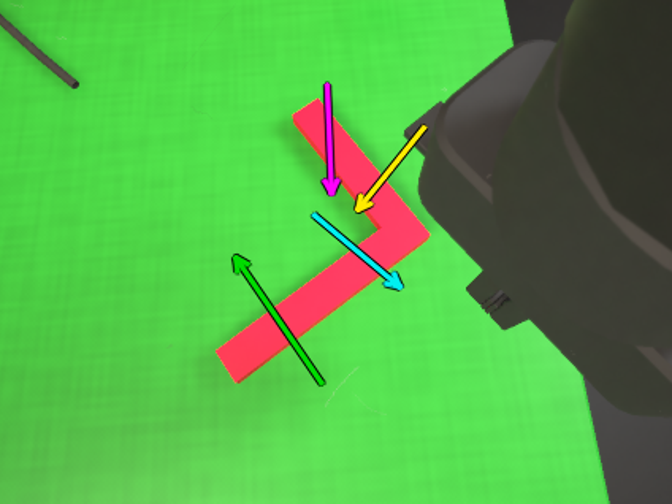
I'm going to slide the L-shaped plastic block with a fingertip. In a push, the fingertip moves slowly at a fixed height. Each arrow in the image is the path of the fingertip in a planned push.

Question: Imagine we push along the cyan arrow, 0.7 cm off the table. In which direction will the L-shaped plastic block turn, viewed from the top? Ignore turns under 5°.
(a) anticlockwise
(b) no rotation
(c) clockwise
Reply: b
